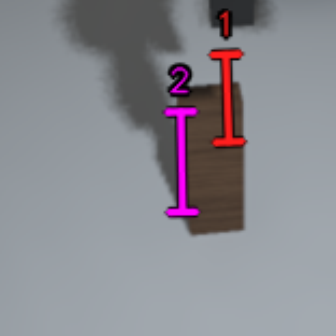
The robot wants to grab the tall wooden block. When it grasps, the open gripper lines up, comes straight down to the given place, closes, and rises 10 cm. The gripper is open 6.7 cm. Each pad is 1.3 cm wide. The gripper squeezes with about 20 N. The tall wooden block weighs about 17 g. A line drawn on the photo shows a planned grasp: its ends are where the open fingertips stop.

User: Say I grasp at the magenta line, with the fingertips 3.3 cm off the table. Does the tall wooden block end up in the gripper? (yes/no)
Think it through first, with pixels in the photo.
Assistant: Open fingertips: (180, 111) and (182, 212)
Way in: clear.
The fingers overlap it by 4.3 cm from their tips.
Width at the pads: 1.7 cm
Once gripped, the pads press on it head-on.
Weight: about 17 g
Center of mass: (213, 164), 1.2 cm horizontally from the middle of where it's gripped
The pads can hold that.
Answer: yes
